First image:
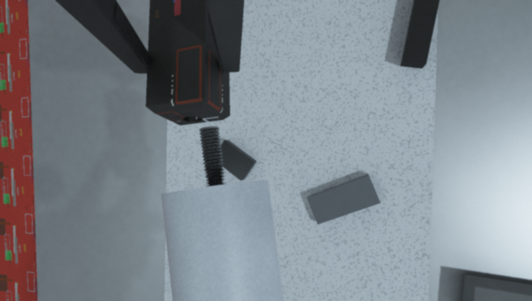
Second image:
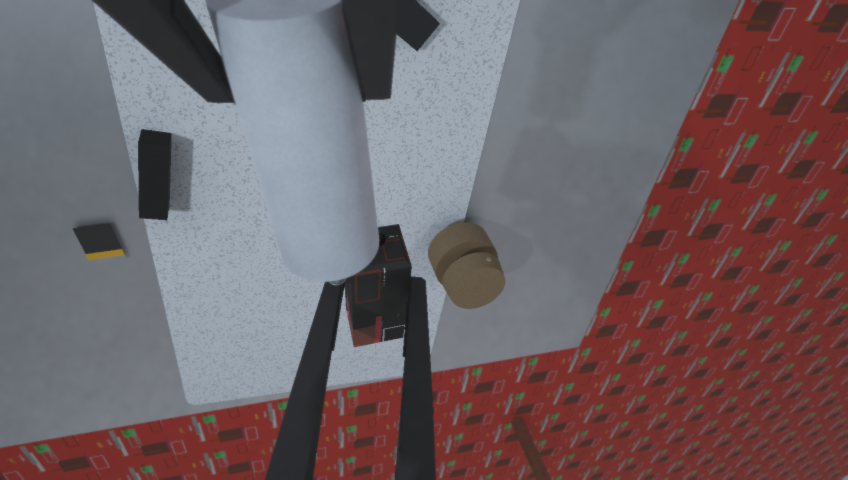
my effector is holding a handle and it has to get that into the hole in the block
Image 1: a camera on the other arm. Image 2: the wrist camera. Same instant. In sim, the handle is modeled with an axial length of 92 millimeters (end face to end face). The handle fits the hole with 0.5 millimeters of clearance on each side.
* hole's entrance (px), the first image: (192, 119)
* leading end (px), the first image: (209, 128)
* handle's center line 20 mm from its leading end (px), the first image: (217, 197)
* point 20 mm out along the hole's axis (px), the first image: (191, 171)
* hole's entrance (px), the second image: (376, 239)
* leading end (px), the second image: (337, 278)
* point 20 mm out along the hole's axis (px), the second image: (377, 204)
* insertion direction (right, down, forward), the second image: [-0.09, 0.61, 0.78]
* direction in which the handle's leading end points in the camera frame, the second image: [0.01, 0.69, 0.73]
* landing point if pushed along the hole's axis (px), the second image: (338, 296)
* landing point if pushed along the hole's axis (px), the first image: (209, 91)
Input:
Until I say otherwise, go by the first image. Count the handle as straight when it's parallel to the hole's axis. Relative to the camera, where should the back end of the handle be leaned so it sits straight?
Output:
Toward the camera
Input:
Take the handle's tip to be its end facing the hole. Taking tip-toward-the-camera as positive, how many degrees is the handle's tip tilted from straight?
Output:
4 degrees
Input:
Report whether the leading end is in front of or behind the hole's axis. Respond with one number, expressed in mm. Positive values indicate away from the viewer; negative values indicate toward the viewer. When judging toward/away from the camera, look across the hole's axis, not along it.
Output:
-28.2
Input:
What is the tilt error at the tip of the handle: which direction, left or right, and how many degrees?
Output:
Left, 6°
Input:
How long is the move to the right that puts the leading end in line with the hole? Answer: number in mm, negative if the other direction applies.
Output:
-5.4
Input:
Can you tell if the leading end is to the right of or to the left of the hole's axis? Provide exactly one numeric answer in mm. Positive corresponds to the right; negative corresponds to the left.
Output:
+5.4
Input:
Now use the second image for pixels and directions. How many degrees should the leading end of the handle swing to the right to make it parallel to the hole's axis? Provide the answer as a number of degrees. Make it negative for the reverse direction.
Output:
-5
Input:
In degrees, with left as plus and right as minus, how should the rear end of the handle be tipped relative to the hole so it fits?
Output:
-5°
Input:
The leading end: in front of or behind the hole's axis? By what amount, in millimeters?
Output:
25.1 mm in front
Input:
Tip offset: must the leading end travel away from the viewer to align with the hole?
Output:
yes
